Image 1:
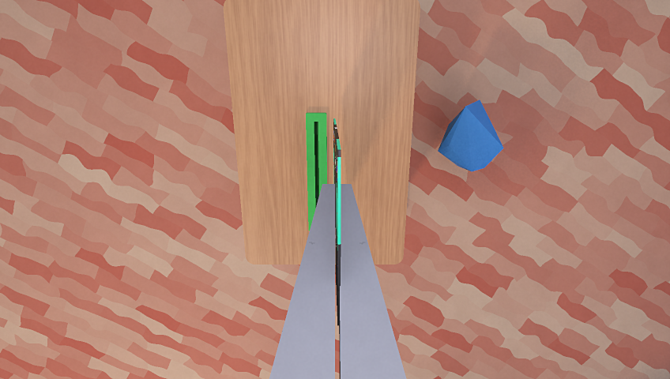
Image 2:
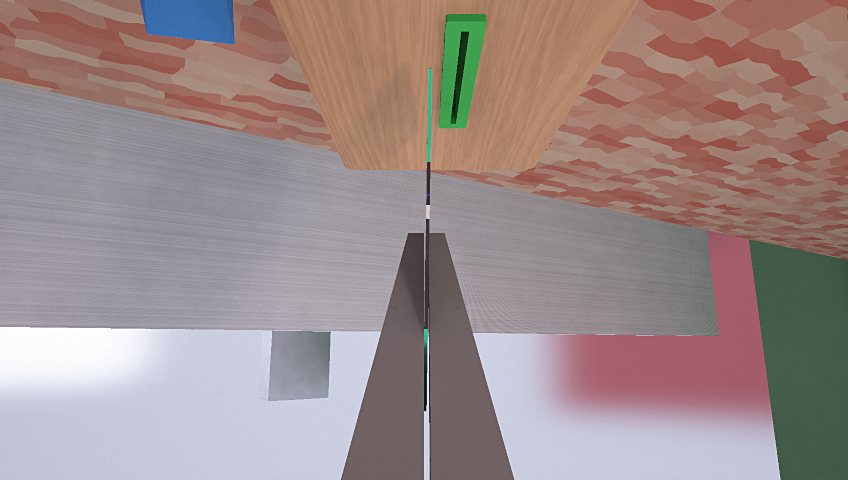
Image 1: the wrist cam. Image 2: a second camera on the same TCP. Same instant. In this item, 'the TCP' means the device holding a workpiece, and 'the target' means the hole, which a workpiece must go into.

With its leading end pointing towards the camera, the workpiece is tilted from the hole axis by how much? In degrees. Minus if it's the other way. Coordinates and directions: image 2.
5
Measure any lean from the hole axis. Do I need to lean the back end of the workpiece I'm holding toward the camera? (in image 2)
Yes.
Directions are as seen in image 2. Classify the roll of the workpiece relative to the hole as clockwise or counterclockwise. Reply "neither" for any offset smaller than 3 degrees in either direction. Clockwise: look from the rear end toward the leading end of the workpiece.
neither
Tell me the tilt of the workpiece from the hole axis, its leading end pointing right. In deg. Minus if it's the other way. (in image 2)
1
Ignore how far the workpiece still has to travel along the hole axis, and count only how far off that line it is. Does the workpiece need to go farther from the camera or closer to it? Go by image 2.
Closer to the camera, by 2.4 mm.
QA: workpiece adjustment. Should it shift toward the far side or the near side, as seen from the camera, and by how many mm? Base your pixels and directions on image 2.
Near side, 2.4 mm
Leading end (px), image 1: (334, 173)
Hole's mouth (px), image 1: (317, 175)
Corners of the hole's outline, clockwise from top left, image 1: (314, 122), (318, 122), (319, 223), (315, 223)
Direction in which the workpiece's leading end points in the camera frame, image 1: [-0.02, -0.27, 0.96]
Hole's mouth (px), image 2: (458, 85)
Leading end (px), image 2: (429, 107)
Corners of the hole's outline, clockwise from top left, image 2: (461, 32), (469, 32), (456, 123), (450, 123)
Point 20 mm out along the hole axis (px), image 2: (459, 146)
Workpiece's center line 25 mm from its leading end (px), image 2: (427, 186)
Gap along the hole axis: 0.60 cm
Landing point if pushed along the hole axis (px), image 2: (429, 90)
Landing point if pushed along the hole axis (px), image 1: (334, 170)
